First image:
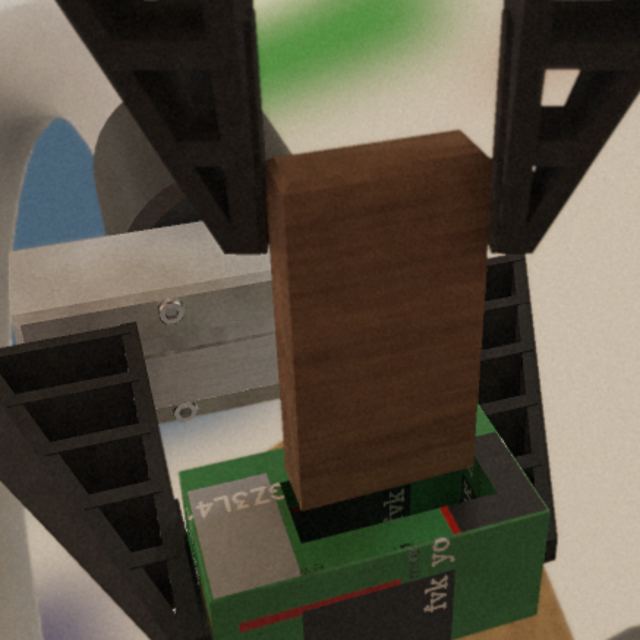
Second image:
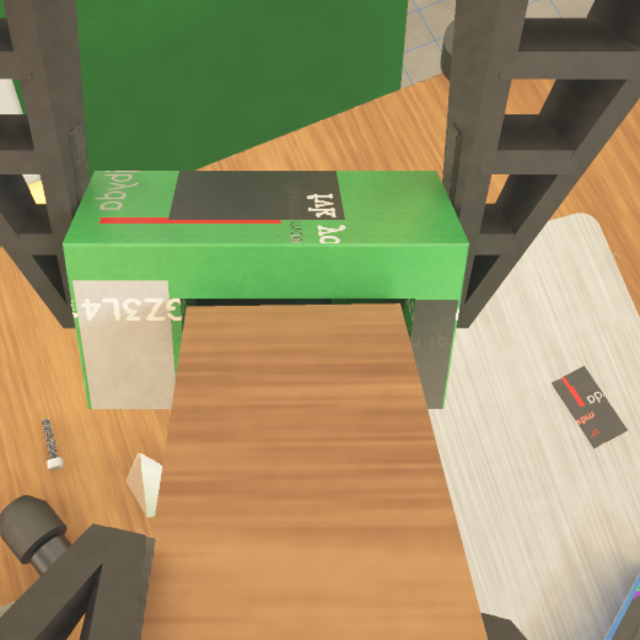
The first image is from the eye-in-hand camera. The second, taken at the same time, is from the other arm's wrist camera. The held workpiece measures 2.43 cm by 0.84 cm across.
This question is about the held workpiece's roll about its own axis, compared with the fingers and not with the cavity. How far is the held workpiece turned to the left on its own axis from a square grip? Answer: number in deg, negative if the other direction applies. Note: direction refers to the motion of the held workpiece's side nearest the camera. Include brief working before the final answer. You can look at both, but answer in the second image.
Across its tip, its midline runs from (197, 332) to (388, 330)
Square in the fingers, that would run from (201, 305) to (381, 356)
So it's rolled about 20° to the left
Answer: 20
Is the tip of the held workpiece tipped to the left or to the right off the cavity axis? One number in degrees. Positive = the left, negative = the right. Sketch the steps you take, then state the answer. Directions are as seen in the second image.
Tip at (293, 331)
30 mm back along its center line: (302, 522)
If it were straight, that would be at (302, 522)
The difference has a component of 0.0 px to the right
At about 11.49 px/mm, that's 0.0 / 11.49 = 0.0 mm
Its back end leans asin(0.0 / 30) = 0° that way
Answer: 0
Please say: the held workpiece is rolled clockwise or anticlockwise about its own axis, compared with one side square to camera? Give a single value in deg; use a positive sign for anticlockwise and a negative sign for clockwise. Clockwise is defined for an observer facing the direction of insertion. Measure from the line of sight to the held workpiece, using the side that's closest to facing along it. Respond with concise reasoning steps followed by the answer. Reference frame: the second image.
Across its tip, its midline runs from (197, 332) to (388, 330)
Square to the camera, that would run from (197, 336) to (388, 326)
So it's rolled about 3° clockwise
Answer: -3
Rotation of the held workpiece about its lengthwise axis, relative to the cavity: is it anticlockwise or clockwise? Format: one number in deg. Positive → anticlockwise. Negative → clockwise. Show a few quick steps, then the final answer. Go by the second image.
Across its tip, its midline runs from (197, 332) to (388, 330)
Matched to the cavity, that would run from (197, 331) to (388, 331)
So it's rolled about 1° anticlockwise
Answer: 1
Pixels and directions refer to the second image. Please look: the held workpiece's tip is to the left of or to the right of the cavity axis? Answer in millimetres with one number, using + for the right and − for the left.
-0.4
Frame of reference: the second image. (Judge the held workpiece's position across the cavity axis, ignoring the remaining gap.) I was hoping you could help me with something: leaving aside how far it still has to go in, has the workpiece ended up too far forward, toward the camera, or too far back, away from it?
forward
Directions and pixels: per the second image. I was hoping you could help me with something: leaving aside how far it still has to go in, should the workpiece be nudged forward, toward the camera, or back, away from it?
back
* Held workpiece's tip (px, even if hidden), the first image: (379, 472)
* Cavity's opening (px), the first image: (387, 487)
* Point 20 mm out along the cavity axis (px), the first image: (388, 371)
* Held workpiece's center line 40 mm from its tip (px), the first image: (379, 216)
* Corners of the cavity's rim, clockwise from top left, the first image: (279, 482), (463, 438), (497, 493), (301, 543)
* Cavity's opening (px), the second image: (296, 339)
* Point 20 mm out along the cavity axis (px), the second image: (303, 452)
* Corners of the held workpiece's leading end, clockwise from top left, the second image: (195, 308), (390, 306), (386, 353), (199, 355)
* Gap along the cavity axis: 1.3 mm
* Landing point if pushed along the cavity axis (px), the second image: (292, 325)
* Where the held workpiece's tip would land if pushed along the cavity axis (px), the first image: (379, 478)
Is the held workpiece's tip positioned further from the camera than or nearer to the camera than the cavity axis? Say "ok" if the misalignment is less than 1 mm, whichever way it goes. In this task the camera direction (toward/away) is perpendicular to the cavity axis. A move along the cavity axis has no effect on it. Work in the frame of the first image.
Further
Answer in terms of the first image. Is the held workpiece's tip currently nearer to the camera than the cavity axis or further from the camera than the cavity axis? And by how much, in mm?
Further, 1.7 mm
